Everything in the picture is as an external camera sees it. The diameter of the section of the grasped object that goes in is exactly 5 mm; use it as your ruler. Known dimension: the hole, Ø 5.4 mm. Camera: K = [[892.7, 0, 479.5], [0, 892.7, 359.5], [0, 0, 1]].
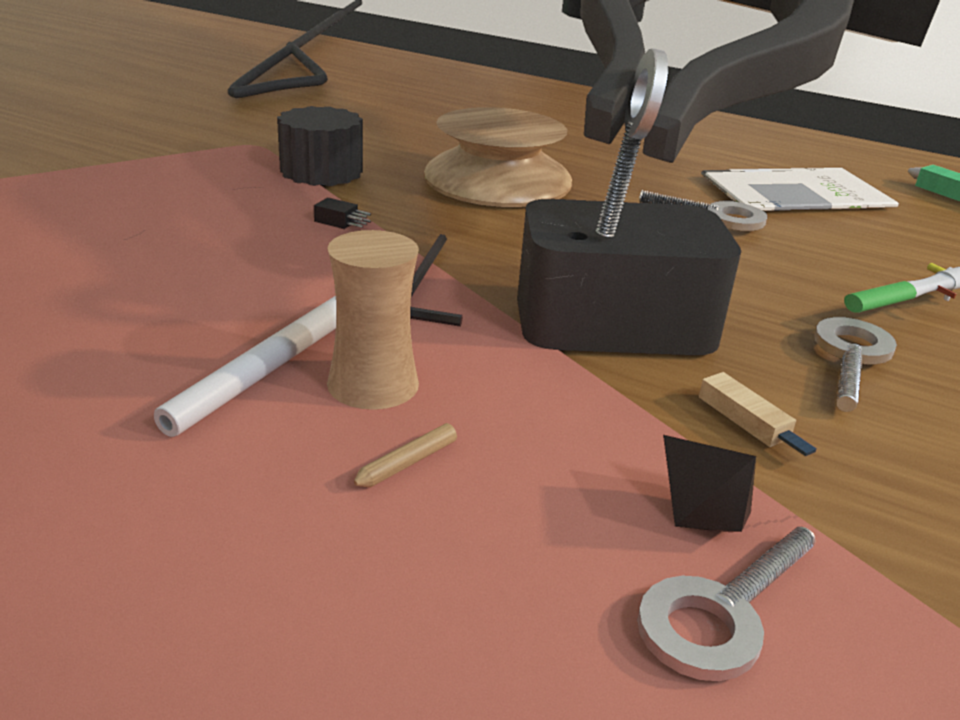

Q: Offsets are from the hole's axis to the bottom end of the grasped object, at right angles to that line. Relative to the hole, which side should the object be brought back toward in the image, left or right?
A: Left

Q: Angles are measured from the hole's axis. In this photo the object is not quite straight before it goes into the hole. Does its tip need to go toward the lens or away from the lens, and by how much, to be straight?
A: Away from the lens, 7.8°

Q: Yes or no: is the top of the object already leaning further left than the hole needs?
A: no

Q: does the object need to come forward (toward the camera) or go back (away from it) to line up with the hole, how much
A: back, 1 mm

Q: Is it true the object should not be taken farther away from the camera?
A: No

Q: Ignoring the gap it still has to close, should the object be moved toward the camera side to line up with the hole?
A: No
